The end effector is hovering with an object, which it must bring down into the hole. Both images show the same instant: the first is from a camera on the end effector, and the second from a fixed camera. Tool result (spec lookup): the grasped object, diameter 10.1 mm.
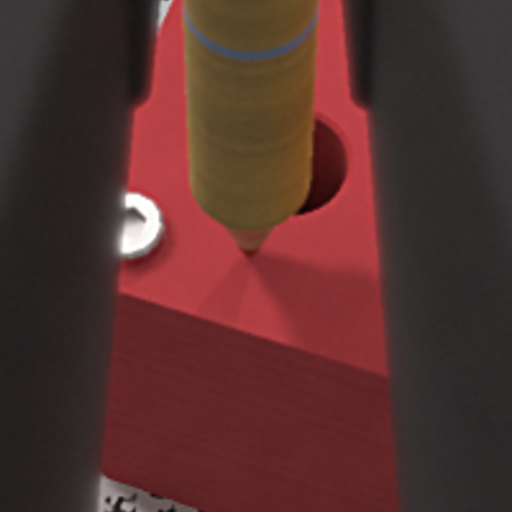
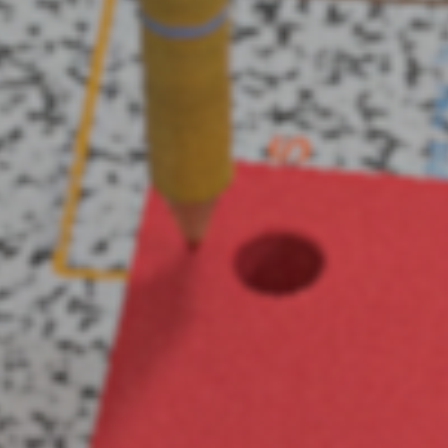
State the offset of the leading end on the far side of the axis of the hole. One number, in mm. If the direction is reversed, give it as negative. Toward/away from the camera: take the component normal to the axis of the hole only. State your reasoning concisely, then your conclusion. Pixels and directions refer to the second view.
The second view: leading end at (193, 250), hole at (277, 261)
The first view: leading end at (249, 252), hole at (288, 161)
Let g be the gap along the axis, d the offset away from the second view's camera, and s the offset to the right in the second view
s ≈ -9.8 mm
In the second view it looks 1.2 mm out along the axis: 0.71 g + 0.7 d + 0.01 s = 1.2
In the first view it looks -4.0 mm across the axis (right is positive): -0.97 d + 0.25 s = -4.0
Solving: g = 0.3 mm, d = 1.6 mm
So: 1.6
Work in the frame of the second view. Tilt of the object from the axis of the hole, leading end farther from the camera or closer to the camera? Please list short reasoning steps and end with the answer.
Leading end at (193, 250)
30 mm back along its center line: (185, 66)
If it were straight, that would be at (189, 55)
The difference has a component of 10.5 px closer to the camera
At about 6.06 px/mm, that's 10.5 / 6.06 = 1.7 mm
Its top leans asin(1.7 / 30) = 3° that way, so its leading end points farther from the camera
So: farther
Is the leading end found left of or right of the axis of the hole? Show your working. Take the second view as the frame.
Leading end at (193, 250), hole at (277, 261)
Gap along the axis ≈ 0.2 mm
Pushed straight in, it lands at (193, 252)
Its miss has a component of 83.3 px left
Scale that way ≈ 8.53 px/mm
Offset = 83.3 / 8.53 = 9.8 mm
So: left
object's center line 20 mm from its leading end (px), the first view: (250, 136)
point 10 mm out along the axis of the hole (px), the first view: (284, 101)
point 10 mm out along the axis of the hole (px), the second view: (277, 198)
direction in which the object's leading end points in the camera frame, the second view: [0.02, 0.57, 0.82]
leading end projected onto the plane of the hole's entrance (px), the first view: (249, 253)
